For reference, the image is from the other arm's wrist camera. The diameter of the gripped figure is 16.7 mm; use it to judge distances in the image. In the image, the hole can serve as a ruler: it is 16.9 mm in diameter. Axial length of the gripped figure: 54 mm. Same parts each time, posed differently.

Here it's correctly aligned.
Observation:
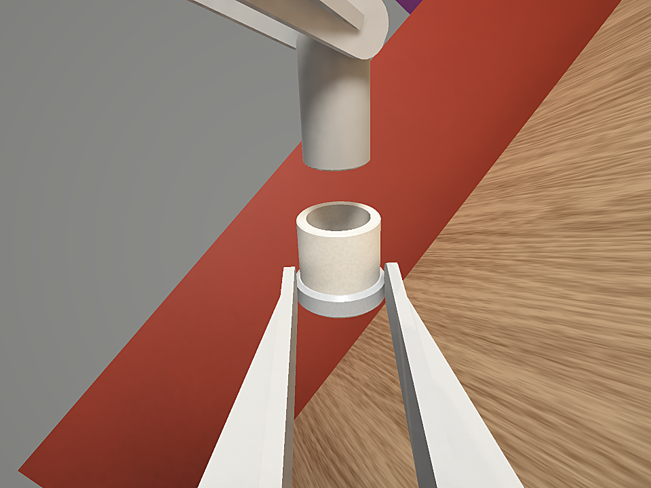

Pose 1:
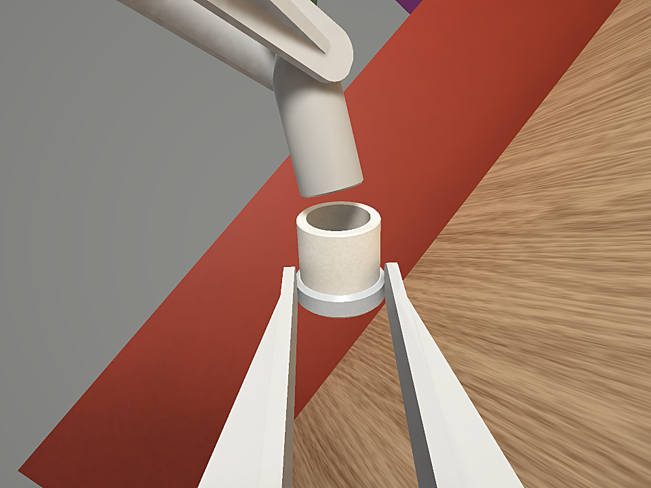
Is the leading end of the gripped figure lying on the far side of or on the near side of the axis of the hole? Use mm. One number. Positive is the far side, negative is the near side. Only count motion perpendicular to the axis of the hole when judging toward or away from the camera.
1
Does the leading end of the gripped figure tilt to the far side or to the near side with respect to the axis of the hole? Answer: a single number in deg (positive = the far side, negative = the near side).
-13.9
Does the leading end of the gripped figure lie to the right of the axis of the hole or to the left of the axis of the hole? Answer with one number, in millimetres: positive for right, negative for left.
-1
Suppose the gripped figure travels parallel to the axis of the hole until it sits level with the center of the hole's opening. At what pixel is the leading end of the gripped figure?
(333, 215)

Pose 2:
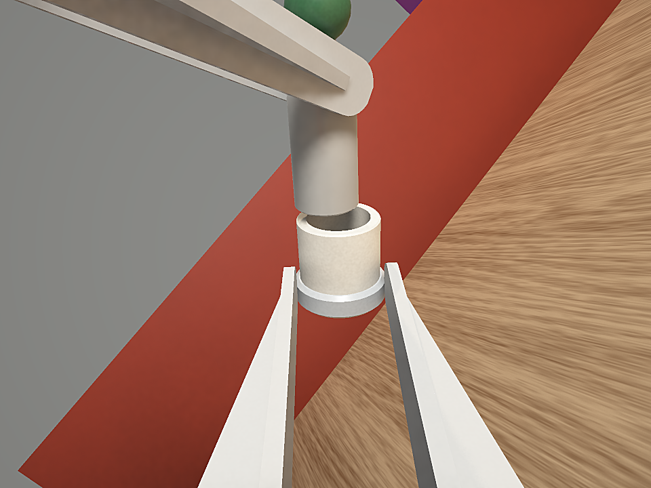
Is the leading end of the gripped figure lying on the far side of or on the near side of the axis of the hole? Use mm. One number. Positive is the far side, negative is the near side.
1
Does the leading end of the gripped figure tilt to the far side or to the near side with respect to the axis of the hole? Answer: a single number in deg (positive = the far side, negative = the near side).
-0.6
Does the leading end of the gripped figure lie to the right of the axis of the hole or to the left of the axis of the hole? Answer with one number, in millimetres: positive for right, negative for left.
-3
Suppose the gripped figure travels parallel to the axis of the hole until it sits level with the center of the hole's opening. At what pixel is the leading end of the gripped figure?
(327, 215)
